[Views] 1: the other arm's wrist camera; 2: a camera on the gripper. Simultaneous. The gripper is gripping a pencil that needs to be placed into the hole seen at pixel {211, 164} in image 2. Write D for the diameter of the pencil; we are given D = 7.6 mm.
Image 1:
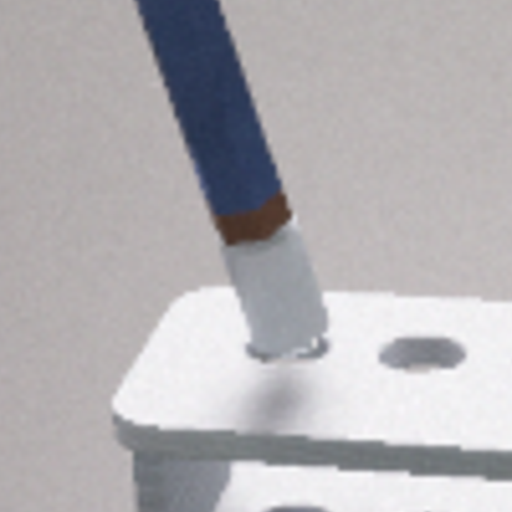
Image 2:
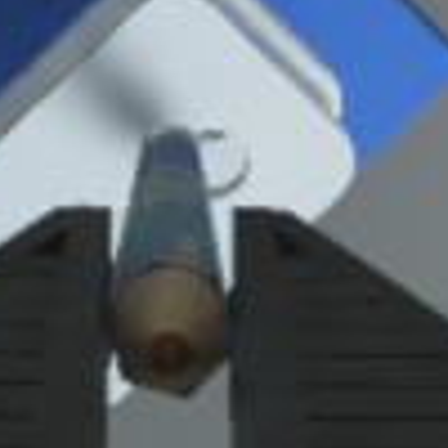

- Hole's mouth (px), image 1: (287, 345)
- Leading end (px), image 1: (294, 338)
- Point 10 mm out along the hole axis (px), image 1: (283, 249)
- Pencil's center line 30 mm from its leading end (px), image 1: (200, 70)
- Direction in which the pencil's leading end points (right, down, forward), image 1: [0.29, 0.81, 0.52]
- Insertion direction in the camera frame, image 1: [0.04, 0.91, 0.40]
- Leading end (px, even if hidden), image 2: (172, 157)
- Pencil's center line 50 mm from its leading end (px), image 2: (171, 200)
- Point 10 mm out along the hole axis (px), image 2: (212, 198)
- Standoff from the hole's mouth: 0.0029 m
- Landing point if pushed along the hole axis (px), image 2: (172, 148)
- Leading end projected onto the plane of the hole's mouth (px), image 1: (295, 366)
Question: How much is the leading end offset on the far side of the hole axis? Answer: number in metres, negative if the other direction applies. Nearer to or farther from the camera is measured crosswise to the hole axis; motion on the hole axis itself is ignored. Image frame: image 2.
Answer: -0.0020
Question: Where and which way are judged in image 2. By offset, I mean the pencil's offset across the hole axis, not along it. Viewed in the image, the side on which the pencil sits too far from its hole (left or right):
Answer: Left
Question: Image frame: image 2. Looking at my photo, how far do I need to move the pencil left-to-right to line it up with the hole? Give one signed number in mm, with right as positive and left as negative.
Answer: +4.4 mm
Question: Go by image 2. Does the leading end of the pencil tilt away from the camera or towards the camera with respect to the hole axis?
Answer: Away
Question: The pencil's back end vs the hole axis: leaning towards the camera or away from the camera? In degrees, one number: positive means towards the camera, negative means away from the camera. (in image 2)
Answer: 17
